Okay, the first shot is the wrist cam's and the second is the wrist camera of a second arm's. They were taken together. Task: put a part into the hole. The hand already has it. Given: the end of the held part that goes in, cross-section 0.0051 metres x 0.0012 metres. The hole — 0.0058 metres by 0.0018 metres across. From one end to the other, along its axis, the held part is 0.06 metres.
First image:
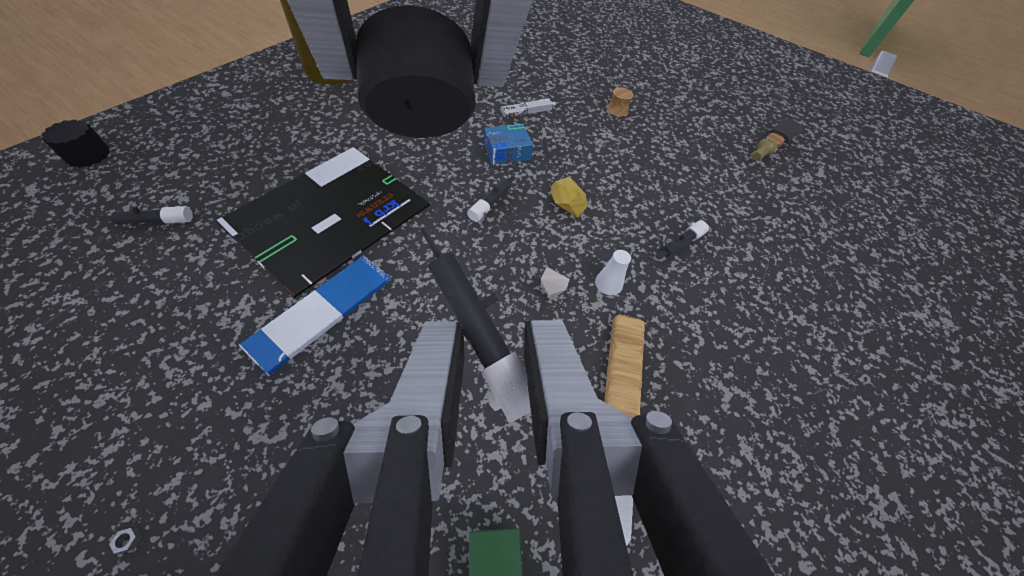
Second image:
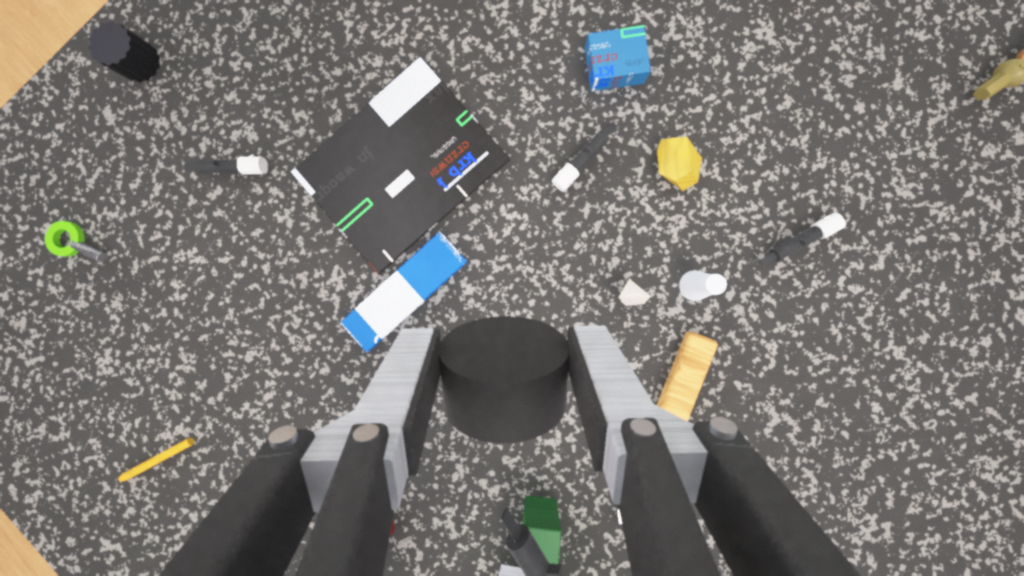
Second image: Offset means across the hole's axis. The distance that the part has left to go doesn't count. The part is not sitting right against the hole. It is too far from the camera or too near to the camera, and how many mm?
Too near to the camera, by 2.0 mm.
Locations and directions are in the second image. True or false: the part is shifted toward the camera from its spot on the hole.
True
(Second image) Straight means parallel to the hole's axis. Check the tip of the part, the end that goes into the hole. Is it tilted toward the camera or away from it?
Away from it
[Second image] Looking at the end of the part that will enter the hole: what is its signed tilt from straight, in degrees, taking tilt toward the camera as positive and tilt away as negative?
-5°
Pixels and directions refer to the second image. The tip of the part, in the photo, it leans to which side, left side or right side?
left
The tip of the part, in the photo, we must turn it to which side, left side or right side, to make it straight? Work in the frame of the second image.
right
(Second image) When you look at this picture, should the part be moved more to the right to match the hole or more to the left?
left
